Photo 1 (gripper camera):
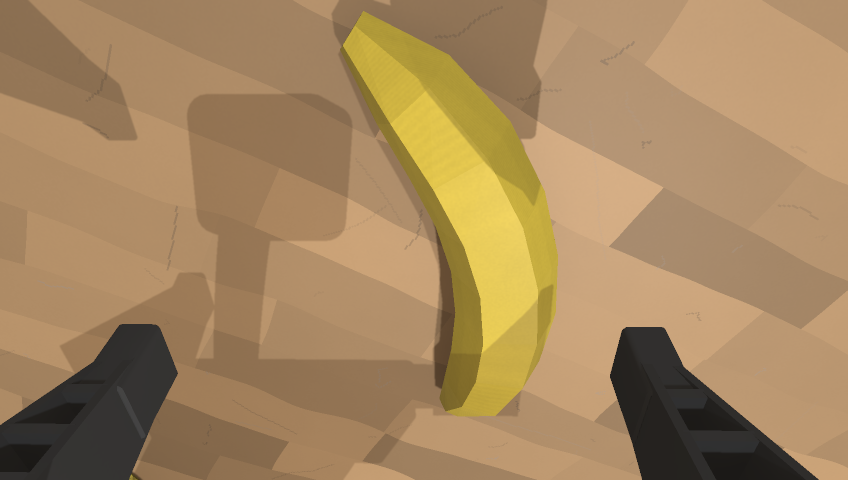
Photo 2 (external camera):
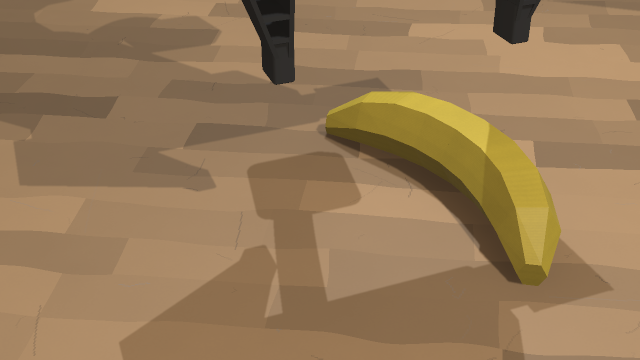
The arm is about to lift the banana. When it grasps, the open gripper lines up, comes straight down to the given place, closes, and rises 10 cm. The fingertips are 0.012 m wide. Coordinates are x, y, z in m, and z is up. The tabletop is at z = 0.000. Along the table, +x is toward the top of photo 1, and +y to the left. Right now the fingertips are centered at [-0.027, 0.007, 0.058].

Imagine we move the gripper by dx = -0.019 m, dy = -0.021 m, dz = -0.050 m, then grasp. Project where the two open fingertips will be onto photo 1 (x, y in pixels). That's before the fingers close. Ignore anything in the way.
[322, 274] and [628, 275]

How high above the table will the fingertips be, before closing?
0.008 m

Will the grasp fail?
No

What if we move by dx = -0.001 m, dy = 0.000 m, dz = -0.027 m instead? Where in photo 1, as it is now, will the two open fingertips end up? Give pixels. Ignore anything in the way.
[215, 273] and [584, 274]

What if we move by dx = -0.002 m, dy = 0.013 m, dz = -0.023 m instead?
[158, 286] and [534, 287]

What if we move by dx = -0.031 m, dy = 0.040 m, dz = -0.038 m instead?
[117, 328] and [422, 329]

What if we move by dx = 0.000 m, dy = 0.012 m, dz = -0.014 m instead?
[144, 304] and [545, 306]

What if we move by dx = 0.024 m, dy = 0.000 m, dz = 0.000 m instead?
[134, 255] and [642, 255]

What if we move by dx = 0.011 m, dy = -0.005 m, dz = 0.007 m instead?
[168, 332] and [667, 335]

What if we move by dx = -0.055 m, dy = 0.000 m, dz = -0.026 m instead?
[253, 416] and [555, 419]
